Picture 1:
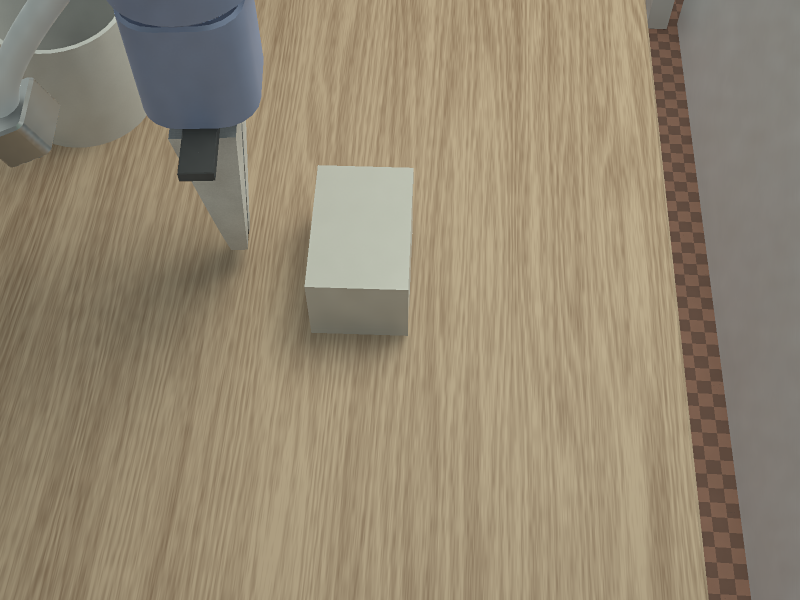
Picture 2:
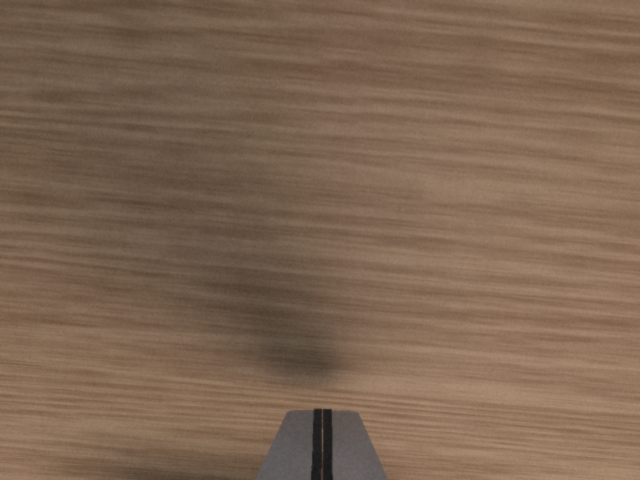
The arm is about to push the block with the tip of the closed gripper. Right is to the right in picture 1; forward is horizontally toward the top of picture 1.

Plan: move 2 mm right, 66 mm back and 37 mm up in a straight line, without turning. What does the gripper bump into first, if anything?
Nothing
